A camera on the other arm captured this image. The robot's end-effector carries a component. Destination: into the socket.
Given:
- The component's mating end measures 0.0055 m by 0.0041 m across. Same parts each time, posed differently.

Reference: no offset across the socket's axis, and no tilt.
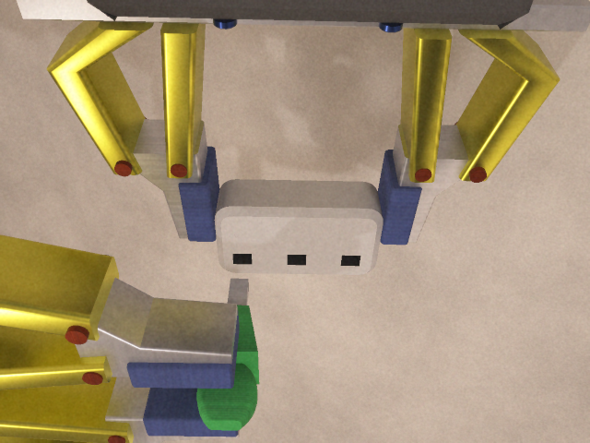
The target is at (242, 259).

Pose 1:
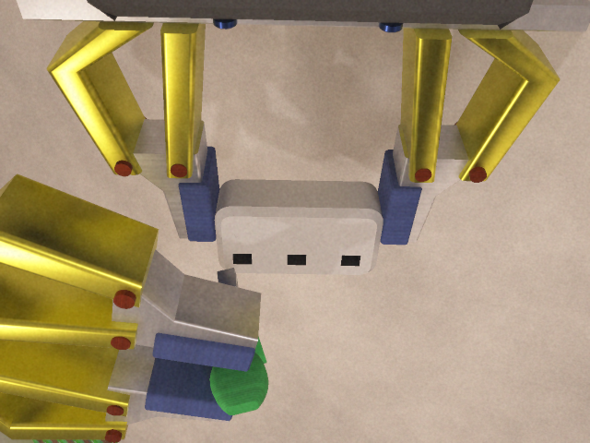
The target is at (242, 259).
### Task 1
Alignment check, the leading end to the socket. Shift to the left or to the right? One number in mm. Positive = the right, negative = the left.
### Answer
4
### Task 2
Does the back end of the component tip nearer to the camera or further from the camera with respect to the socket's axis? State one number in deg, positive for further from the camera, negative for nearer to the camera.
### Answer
1
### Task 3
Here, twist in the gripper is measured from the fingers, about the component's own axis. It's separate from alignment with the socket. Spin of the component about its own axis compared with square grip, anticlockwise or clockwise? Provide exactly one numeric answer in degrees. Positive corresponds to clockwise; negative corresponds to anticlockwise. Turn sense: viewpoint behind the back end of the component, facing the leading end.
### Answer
-23
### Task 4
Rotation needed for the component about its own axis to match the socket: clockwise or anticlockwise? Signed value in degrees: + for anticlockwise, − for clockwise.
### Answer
-9
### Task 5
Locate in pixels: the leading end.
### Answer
(226, 273)
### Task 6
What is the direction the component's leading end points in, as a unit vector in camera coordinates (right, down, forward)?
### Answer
[-0.18, -0.66, 0.73]

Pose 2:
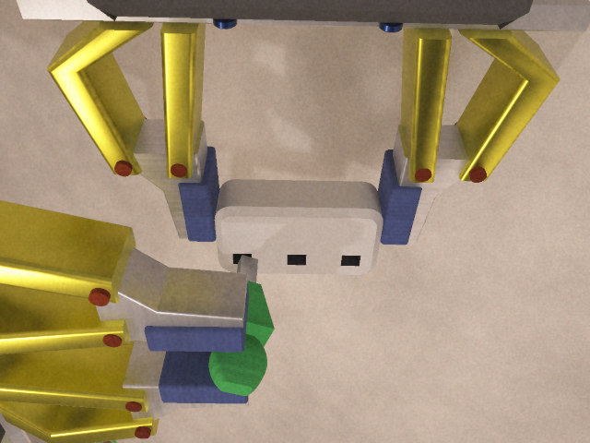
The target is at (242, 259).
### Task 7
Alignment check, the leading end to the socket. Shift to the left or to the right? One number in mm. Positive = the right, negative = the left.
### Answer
-2
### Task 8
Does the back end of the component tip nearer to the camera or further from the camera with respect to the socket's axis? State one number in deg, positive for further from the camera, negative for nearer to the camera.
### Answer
0
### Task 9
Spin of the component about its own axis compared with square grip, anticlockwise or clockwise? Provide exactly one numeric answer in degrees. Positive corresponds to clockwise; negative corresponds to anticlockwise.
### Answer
21
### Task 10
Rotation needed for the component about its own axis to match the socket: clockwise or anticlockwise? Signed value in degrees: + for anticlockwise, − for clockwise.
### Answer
21
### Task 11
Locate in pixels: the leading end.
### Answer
(248, 260)
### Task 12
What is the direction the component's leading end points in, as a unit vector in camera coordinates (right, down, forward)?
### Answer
[0.00, -0.64, 0.76]

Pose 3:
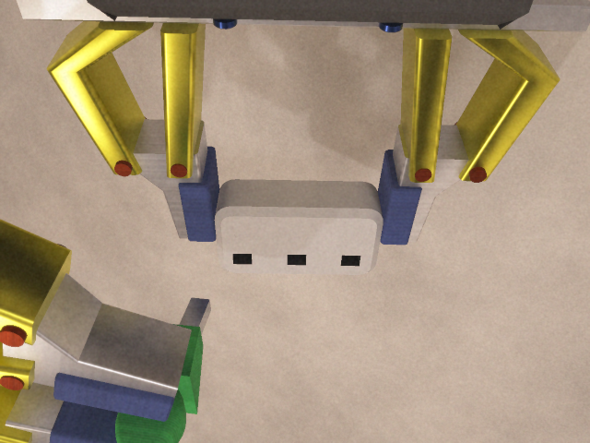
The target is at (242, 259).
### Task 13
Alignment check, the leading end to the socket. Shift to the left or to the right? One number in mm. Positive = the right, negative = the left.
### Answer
10
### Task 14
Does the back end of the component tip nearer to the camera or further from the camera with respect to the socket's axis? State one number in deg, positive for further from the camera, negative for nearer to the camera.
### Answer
-3
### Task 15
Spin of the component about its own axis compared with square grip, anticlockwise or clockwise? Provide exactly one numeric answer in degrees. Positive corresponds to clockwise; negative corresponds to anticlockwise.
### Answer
-20
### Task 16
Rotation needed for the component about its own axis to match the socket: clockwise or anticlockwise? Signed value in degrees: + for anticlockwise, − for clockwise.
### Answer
-3
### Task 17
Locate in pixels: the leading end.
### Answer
(201, 303)
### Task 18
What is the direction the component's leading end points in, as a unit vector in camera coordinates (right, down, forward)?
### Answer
[0.15, -0.58, 0.80]

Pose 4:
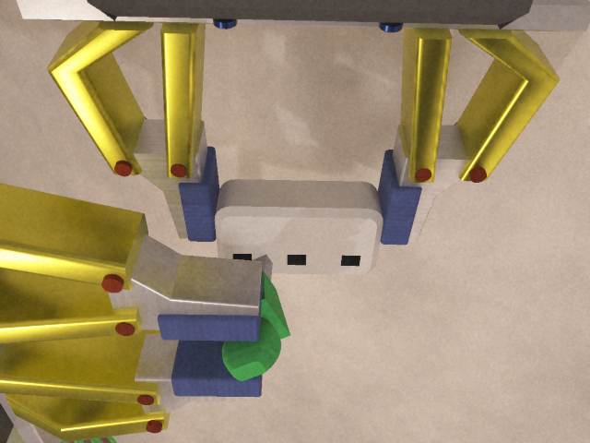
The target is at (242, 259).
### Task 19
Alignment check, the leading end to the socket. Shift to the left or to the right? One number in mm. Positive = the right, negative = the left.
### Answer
-6
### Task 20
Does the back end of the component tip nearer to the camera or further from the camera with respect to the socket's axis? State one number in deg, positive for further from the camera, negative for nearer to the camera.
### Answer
-9
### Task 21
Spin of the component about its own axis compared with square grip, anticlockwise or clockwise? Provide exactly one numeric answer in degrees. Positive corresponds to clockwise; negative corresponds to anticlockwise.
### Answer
-29
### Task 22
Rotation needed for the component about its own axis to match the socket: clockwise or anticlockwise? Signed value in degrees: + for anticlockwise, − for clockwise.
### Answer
-29
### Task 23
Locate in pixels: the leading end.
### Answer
(262, 261)
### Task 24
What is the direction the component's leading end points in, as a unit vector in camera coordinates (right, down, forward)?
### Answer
[0.02, -0.52, 0.86]

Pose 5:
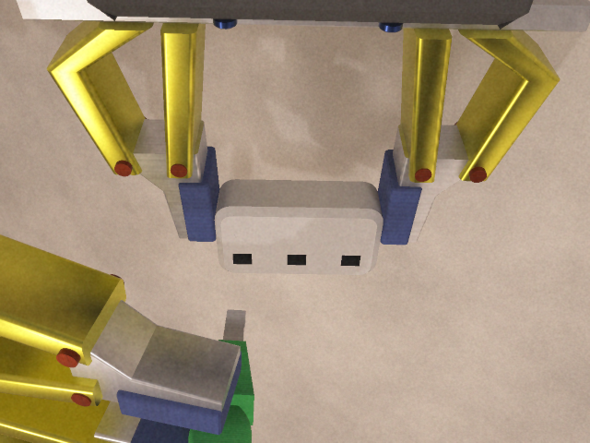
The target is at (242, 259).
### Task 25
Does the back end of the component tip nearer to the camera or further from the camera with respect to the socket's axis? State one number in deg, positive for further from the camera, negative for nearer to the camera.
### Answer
1
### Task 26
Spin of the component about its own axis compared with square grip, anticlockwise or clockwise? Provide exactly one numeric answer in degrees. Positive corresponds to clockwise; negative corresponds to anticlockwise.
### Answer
0
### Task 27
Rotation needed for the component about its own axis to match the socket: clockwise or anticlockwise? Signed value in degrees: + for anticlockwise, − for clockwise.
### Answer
3
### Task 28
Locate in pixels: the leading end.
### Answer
(236, 314)
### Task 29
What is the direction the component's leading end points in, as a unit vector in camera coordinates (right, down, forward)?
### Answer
[0.02, -0.65, 0.76]

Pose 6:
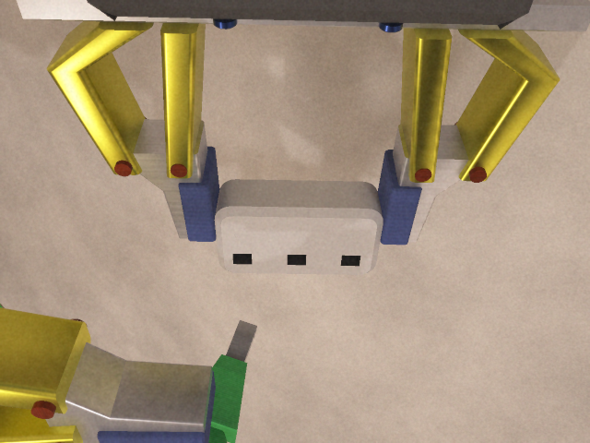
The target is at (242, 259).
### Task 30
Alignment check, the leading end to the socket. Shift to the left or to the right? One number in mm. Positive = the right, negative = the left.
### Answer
-4
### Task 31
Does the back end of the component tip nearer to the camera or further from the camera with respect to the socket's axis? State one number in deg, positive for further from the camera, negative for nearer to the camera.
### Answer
14
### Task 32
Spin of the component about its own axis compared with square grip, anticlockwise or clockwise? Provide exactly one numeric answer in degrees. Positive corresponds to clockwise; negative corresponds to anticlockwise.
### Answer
10
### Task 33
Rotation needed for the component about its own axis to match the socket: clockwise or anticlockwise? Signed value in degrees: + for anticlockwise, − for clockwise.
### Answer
8
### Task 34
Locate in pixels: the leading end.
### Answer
(248, 325)
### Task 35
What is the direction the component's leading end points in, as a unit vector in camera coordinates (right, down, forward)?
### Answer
[0.28, -0.76, 0.59]
